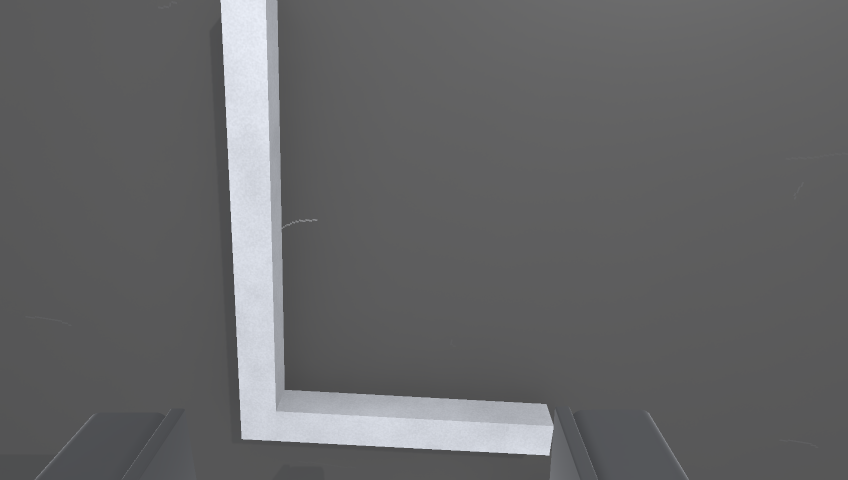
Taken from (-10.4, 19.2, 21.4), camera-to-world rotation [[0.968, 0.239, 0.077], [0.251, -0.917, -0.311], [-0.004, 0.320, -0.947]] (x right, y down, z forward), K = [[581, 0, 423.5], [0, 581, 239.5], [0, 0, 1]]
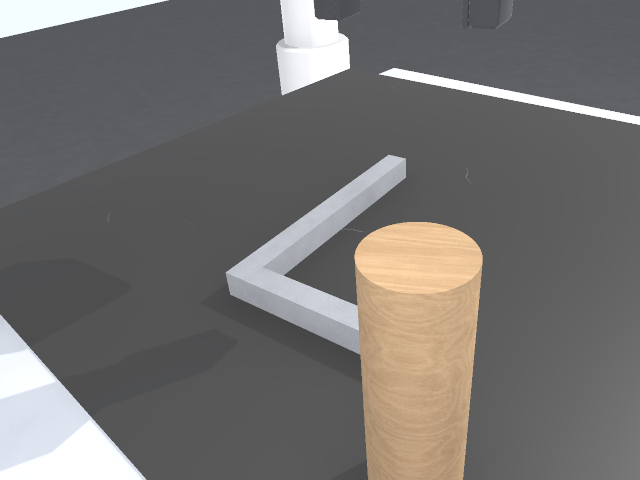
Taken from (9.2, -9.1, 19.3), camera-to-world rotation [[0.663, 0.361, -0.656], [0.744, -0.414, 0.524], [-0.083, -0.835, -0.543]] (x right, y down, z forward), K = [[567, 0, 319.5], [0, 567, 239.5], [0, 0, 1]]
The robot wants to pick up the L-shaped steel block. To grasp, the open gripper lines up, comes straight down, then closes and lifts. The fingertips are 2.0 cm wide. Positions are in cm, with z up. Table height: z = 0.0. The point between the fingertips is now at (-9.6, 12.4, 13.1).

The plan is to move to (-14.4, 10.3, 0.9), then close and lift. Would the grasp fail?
No.

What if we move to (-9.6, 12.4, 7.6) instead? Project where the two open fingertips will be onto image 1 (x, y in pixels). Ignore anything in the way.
(272, 316) and (508, 315)

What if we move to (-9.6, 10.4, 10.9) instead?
(220, 462) and (501, 460)

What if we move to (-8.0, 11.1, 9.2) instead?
(310, 405) and (562, 404)
